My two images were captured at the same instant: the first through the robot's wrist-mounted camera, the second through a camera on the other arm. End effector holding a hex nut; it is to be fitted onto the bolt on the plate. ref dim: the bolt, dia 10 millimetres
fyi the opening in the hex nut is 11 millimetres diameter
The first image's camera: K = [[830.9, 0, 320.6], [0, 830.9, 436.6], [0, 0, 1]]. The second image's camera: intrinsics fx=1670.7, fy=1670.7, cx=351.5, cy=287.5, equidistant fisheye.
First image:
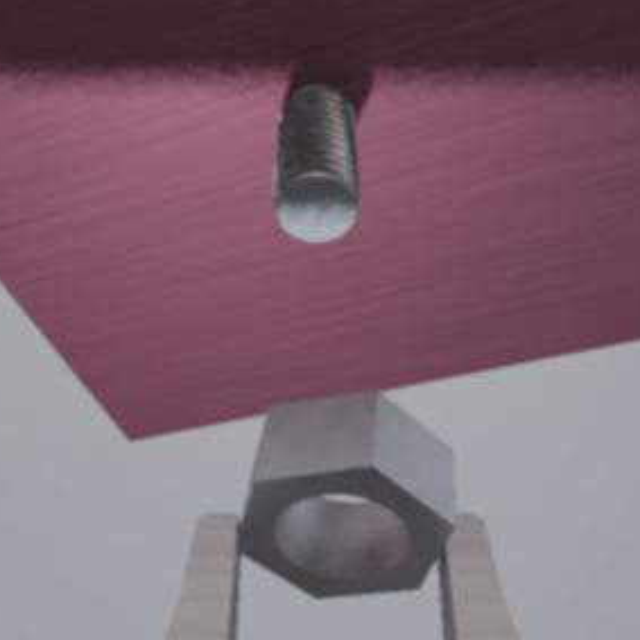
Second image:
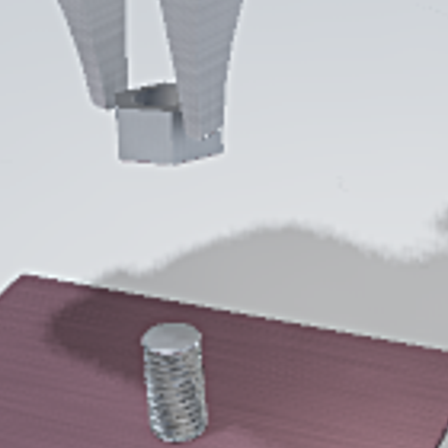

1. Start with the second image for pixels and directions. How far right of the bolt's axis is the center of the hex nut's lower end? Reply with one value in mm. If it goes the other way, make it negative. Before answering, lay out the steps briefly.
Leading end at (169, 149), bolt at (171, 336)
Gap along the axis ≈ 35.2 mm
Pushed straight on, it lands at (183, 342)
Its miss has a component of 12.2 px right
Scale that way ≈ 6.01 px/mm
Offset = 12.2 / 6.01 = 2.0 mm
Final answer: 2.0

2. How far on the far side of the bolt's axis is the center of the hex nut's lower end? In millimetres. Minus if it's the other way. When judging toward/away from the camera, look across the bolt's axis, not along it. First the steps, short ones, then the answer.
The second image: leading end at (169, 149), bolt at (171, 336)
The first image: leading end at (348, 461), bolt at (316, 210)
Let g be the gap along the axis, d the offset away from the second image's camera, and s the offset to the right in the second image
s ≈ 2.0 mm
In the second image it looks 29.1 mm out along the axis: 0.86 g + 0.52 d = 29.1
In the first image it looks 21.2 mm out along the axis: 0.6 g - 0.56 d - 0.57 s = 21.2
Solving: g = 35.2 mm, d = -2.2 mm
Final answer: -2.2

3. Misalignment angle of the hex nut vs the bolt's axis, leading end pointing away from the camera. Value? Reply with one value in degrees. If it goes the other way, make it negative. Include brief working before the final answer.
Leading end at (169, 149)
10 mm back along its center line: (166, 87)
If it were straight, that would be at (165, 90)
The difference has a component of 3.6 px away from the camera
At about 2.49 px/mm, that's 3.6 / 2.49 = 1.4 mm
Its tail end leans asin(1.4 / 10) = 8° that way, so its leading end points toward the camera
Final answer: -8
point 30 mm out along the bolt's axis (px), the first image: (315, 415)
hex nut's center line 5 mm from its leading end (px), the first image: (344, 505)
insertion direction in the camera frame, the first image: [0.00, -0.79, 0.61]
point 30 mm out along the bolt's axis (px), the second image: (158, 174)
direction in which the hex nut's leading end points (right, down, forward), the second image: [0.02, 0.93, 0.36]
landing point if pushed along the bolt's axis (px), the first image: (342, 210)

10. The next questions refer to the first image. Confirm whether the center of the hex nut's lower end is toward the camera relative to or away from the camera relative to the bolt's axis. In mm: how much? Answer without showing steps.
away, 0.1 mm

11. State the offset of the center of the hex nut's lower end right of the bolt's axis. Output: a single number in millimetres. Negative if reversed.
2.9

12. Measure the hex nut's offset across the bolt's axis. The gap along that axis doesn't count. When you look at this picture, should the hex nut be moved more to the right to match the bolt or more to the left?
left
